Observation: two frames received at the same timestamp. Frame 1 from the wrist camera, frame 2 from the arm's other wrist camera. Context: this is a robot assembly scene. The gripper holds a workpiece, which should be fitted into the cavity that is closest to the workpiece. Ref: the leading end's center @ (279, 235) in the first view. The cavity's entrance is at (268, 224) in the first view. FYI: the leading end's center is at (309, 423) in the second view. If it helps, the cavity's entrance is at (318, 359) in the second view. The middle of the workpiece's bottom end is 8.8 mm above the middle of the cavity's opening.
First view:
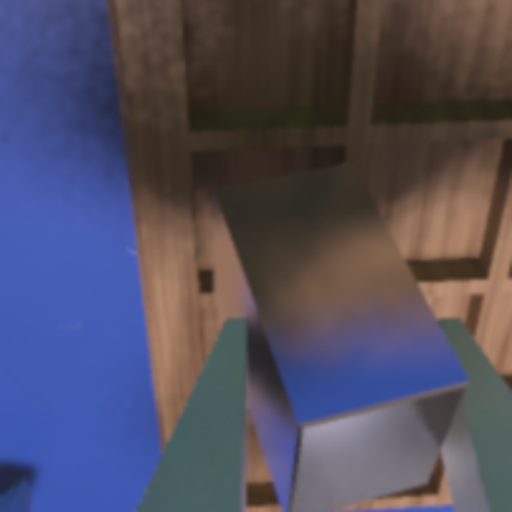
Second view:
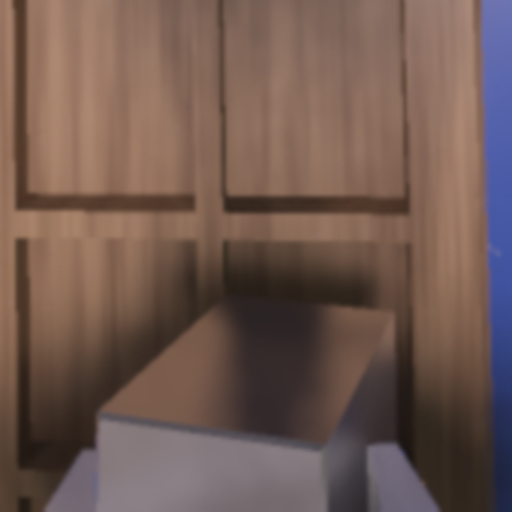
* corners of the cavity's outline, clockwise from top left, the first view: (190, 151), (346, 145), (335, 287), (199, 293)
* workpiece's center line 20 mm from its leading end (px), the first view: (315, 321)
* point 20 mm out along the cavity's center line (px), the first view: (277, 294)
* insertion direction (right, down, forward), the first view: [-0.07, -0.63, 0.78]
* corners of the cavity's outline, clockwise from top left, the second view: (222, 239), (410, 242), (416, 482), (227, 476)
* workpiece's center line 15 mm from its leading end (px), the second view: (283, 469)
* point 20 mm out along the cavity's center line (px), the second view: (318, 441)
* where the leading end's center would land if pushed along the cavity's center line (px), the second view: (310, 388)
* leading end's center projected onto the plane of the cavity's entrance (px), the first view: (275, 206)
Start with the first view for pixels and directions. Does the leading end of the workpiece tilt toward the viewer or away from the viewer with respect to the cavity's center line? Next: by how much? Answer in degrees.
11.2° toward
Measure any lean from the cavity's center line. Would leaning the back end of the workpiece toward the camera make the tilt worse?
No
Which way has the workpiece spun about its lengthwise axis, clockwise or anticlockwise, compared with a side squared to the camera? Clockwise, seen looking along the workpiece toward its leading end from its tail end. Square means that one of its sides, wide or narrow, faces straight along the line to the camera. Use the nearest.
clockwise
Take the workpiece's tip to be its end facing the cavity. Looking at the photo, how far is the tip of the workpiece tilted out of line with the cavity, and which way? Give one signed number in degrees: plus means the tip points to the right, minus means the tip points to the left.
-11.4°
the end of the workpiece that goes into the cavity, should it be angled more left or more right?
right
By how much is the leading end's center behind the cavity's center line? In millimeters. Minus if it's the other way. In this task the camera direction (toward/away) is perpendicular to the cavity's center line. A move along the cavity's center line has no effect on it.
-4.1
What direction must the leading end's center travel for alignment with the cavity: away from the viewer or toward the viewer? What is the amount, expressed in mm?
4.1 mm away
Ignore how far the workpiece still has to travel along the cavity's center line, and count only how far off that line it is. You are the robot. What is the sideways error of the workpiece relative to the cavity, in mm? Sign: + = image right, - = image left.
+1.8 mm
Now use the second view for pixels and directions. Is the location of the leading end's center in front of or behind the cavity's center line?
behind
